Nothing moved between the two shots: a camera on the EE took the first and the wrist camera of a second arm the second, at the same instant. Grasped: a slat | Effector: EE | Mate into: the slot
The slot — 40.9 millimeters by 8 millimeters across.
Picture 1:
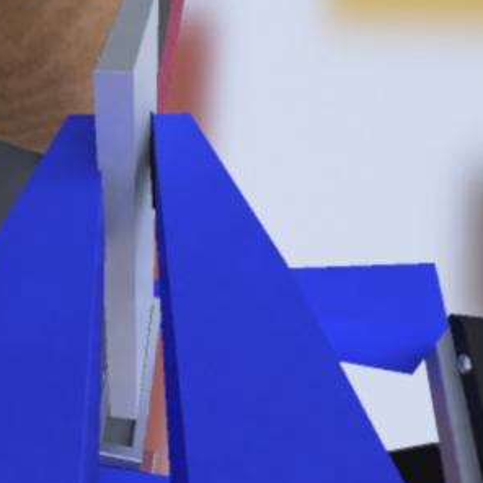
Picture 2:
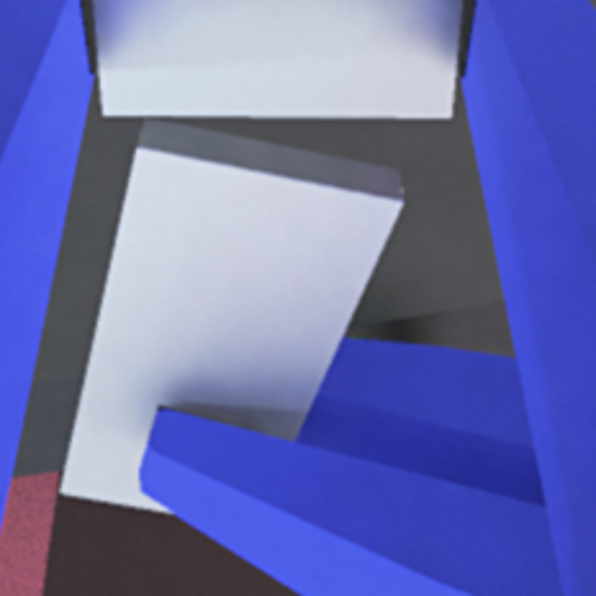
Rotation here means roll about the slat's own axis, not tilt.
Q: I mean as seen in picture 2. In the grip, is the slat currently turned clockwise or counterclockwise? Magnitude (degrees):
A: 8° counterclockwise
